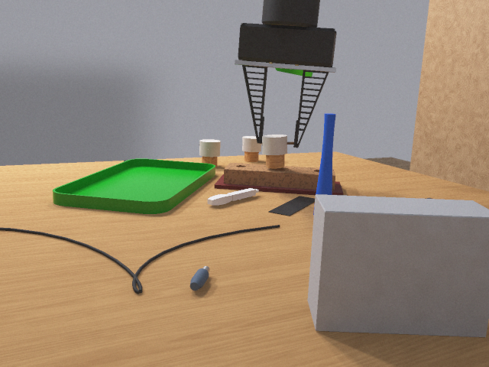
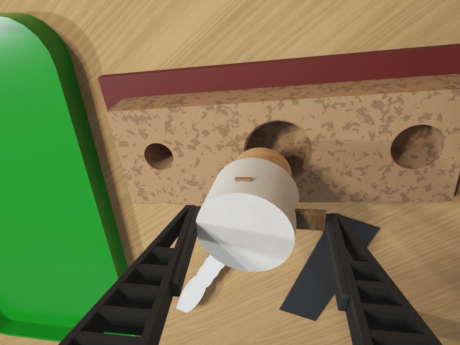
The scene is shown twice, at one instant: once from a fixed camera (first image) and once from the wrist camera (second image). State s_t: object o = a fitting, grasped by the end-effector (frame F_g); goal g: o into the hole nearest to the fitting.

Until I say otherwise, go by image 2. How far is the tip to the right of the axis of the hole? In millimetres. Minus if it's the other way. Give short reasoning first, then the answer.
Tip at (262, 172), hole at (278, 152)
Gap along the axis ≈ 3.5 mm
Pushed straight in, it lands at (262, 168)
Its miss has a component of 13.9 px to the left
Scale that way ≈ 2.27 px/mm
Offset = 13.9 / 2.27 = 6.1 mm
=> -6.1
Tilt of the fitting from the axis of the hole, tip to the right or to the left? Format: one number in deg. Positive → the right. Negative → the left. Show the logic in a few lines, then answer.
Tip at (262, 172)
30 mm back along its center line: (250, 212)
If it were straight, that would be at (256, 213)
The difference has a component of 6.6 px to the left
At about 2.73 px/mm, that's 6.6 / 2.73 = 2.4 mm
Its rear end leans asin(2.4 / 30) = 5° that way, so its tip points to the right
=> +5
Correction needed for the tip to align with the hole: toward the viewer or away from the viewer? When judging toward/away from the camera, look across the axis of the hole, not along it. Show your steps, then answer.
Image 2: tip at (262, 172), hole at (278, 152)
Image 1: tip at (275, 166), hole at (280, 168)
Let g be the gap along the axis, d the offset away from image 2's camera, and s the offset to the right in image 2
s ≈ -6.1 mm
In image 2 it looks 9.1 mm out along the axis: 0.45 g + 0.89 d + 0.04 s = 9.1
In image 1 it looks 2.1 mm out along the axis: 0.98 g - 0.18 d - 0.03 s = 2.1
Solving: g = 3.6 mm, d = 8.7 mm
=> toward
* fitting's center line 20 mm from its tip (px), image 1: (274, 152)
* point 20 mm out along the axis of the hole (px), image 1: (281, 154)
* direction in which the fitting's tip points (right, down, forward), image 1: [0.04, 0.98, 0.21]
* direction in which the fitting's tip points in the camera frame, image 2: [0.23, -0.50, 0.84]
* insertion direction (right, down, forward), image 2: [0.15, -0.50, 0.85]
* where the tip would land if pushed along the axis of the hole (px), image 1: (275, 169)
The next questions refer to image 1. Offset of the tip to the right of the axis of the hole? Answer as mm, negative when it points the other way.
-7.6
